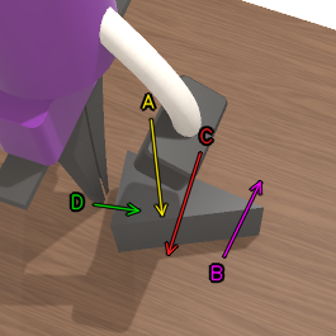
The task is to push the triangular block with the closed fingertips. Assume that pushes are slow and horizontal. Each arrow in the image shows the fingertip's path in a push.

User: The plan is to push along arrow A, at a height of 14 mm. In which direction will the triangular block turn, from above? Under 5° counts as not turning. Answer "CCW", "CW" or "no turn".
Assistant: CCW
